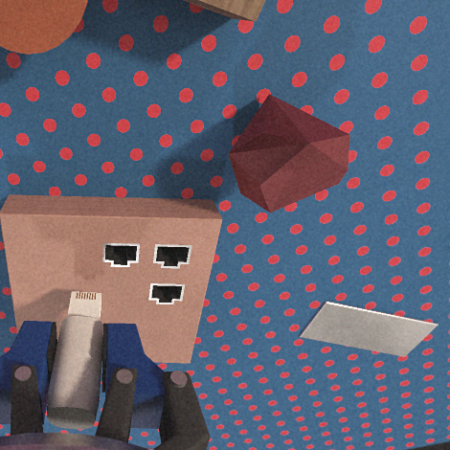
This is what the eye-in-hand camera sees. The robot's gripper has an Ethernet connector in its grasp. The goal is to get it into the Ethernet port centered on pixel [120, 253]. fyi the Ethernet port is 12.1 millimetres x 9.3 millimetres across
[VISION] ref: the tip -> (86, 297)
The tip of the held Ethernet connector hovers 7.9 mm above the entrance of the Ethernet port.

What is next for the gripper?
Tilt the Ethernet connector's tail end 2 degrees to the right and 4 degrees nearer to the camera, pivoting on its tip. Shift the Ethernet connector 12.9 mm to the right and 16.4 mm nearer to the camera. Then guide it straight in.
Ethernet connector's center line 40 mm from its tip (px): (74, 392)
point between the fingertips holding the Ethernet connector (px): (80, 339)
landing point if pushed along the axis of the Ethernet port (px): (87, 284)
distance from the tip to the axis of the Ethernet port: 20.9 mm
